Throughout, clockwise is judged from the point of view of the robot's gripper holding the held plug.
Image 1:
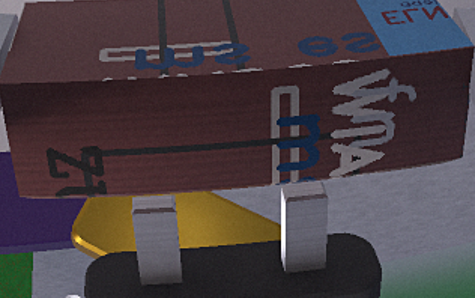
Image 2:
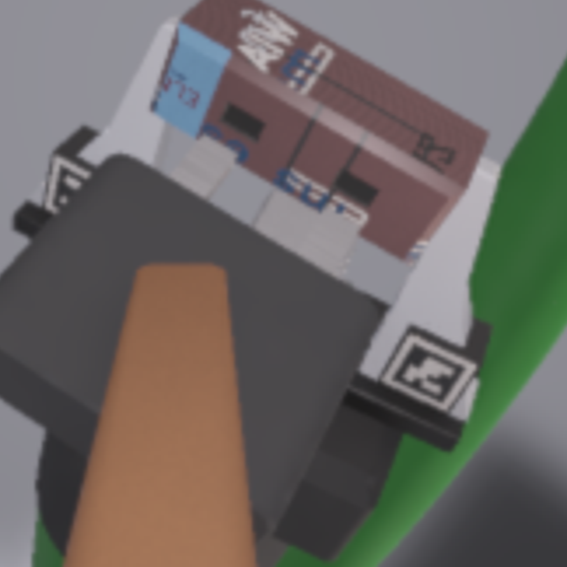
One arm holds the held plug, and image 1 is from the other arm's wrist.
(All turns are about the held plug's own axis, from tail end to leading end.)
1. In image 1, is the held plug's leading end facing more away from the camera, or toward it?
Toward

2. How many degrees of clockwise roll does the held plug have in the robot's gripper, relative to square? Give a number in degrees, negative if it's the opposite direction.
18.2

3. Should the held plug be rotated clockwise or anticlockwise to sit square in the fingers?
Anticlockwise
